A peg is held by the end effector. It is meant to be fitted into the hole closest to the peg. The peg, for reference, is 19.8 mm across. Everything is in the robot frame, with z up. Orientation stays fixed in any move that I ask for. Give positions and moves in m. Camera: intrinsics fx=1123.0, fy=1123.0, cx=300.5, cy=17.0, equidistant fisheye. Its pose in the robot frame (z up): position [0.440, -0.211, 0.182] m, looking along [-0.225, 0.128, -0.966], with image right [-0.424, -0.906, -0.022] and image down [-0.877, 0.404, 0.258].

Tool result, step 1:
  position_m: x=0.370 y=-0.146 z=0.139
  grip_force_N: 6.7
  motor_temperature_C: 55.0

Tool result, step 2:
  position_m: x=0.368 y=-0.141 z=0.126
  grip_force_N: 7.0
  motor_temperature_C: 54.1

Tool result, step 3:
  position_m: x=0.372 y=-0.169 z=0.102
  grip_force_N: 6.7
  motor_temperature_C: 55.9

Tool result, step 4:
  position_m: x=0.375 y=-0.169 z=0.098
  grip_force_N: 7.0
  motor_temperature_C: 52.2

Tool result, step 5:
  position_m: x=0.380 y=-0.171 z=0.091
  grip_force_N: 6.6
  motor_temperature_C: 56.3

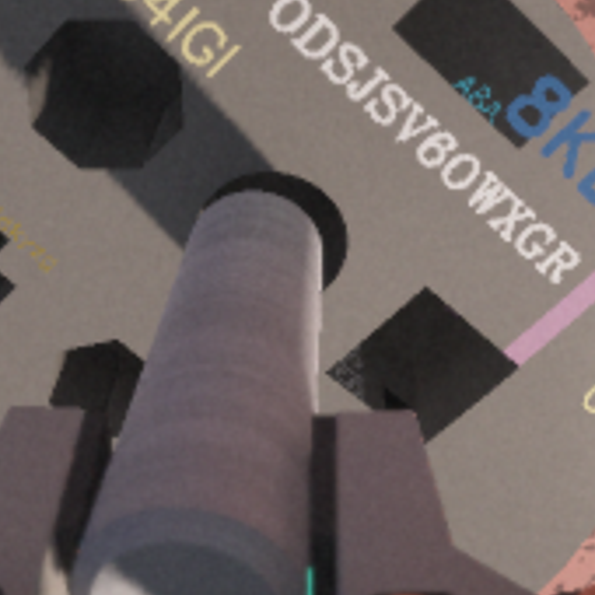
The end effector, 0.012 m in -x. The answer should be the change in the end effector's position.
x=-0.012 y=0.000 z=0.000
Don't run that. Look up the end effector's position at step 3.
x=0.372 y=-0.169 z=0.102
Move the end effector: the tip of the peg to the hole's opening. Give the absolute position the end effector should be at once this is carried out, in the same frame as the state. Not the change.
x=0.379 y=-0.173 z=0.088
